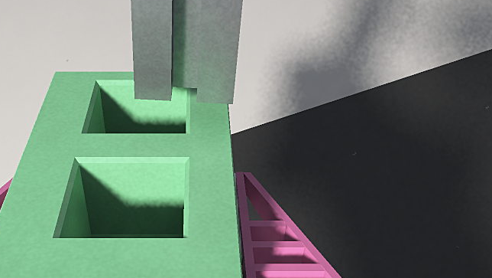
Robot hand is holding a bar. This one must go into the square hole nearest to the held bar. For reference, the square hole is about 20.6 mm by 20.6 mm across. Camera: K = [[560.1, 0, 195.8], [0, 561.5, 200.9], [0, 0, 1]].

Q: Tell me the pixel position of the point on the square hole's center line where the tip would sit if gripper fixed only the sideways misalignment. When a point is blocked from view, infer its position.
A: (137, 82)
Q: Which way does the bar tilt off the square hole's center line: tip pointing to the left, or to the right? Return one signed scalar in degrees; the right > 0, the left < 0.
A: -2
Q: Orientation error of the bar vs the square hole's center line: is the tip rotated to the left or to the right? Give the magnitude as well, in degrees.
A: left, 2°
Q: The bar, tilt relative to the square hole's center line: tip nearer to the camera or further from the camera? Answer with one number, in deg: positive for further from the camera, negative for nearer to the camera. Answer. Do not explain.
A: 1
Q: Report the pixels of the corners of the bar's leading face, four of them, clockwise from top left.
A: (144, 53), (231, 57), (232, 104), (134, 99)
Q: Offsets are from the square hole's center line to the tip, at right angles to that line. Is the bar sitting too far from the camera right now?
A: Yes
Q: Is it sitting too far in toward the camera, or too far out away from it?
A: Too far out away from it
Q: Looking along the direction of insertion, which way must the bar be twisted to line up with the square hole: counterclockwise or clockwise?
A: counterclockwise
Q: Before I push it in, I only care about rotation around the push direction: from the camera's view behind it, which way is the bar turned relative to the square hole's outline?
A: Clockwise
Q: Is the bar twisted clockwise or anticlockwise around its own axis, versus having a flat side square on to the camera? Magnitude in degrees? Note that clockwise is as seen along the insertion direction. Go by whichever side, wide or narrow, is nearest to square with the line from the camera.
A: clockwise, 2°
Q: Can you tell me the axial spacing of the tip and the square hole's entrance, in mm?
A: 5.6 mm
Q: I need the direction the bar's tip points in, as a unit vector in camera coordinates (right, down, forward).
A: [-0.04, 0.75, 0.66]
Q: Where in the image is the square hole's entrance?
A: (139, 105)
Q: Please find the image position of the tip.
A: (186, 77)
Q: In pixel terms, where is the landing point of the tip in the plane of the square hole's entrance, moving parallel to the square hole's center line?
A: (186, 99)
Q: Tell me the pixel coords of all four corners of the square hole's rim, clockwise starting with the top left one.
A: (98, 82), (186, 82), (185, 131), (85, 131)
